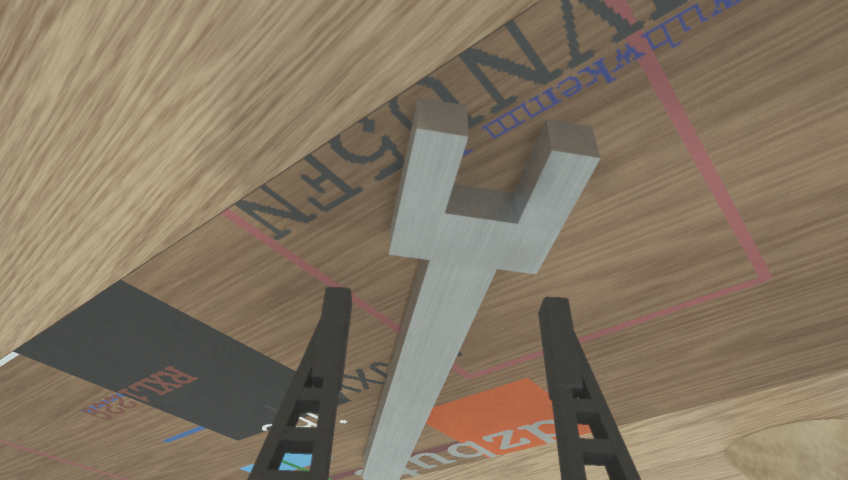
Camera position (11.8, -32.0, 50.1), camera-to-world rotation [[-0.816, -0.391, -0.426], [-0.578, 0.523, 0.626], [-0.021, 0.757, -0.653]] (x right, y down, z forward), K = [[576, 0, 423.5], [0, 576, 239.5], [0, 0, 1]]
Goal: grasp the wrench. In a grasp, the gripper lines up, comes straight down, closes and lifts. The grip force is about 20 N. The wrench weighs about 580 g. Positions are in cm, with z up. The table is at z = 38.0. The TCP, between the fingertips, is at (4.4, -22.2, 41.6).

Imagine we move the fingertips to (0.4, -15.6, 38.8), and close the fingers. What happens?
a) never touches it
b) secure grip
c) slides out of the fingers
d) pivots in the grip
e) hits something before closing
b

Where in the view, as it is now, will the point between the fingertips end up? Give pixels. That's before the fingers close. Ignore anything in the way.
(425, 354)
